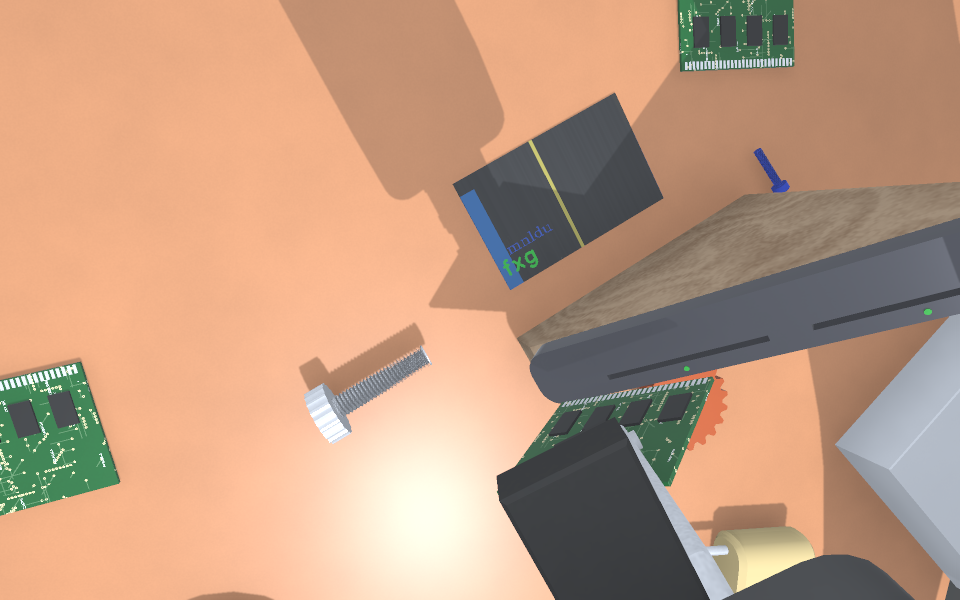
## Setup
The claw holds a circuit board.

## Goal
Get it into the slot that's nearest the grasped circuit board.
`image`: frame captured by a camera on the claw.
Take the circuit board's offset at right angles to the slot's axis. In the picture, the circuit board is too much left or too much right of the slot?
Too much left
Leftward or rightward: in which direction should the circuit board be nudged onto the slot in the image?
Rightward
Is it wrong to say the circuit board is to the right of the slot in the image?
Yes
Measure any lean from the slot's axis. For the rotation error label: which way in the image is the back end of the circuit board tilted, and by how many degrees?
Left, 6°
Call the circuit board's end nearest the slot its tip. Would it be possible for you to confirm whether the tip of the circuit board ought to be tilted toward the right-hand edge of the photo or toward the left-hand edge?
It ought to be tilted toward the left-hand edge.
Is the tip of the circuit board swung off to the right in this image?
Yes.
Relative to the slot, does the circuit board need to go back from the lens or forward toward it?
Forward toward the lens, 8.9 mm.
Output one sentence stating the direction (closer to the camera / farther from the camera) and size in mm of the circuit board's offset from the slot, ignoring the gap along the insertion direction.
The circuit board is 8.9 mm farther from the camera.
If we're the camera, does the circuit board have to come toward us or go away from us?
toward us
